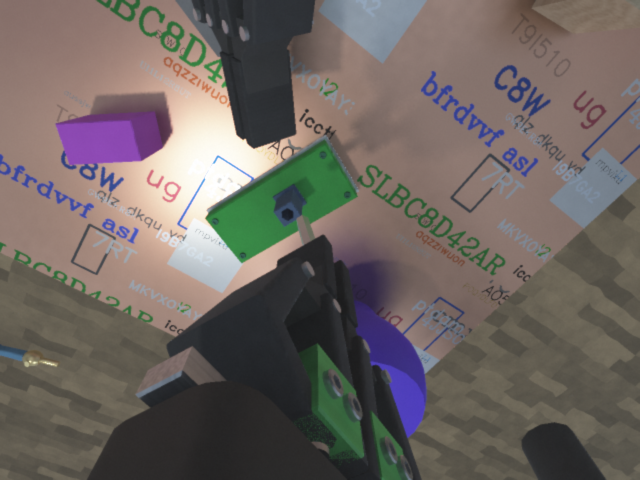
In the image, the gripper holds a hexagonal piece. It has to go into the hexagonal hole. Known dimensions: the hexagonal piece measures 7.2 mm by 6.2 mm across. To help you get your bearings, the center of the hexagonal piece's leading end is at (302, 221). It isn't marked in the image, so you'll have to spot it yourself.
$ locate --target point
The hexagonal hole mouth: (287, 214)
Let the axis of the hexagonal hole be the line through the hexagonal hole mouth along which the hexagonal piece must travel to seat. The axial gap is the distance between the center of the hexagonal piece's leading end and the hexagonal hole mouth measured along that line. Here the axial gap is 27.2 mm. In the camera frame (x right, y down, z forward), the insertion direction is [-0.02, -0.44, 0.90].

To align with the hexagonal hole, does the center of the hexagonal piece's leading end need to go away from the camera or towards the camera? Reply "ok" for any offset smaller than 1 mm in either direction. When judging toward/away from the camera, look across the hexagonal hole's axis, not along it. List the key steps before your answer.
Tip at (302, 221), hexagonal hole at (287, 214)
Gap along the axis ≈ 27.2 mm
Pushed straight in, it lands at (303, 203)
Its miss has a component of 12.8 px towards the camera
Scale that way ≈ 1.52 px/mm
Offset = 12.8 / 1.52 = 8.4 mm
Answer: Away

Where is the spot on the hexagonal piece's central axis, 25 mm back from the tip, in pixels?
(308, 240)

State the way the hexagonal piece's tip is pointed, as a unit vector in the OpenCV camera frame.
[-0.16, -0.43, 0.89]

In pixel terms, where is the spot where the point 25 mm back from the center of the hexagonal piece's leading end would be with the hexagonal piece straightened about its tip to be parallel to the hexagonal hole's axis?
(301, 241)

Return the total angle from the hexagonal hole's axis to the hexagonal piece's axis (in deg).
8 degrees

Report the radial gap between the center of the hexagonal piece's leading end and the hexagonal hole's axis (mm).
12.3 mm
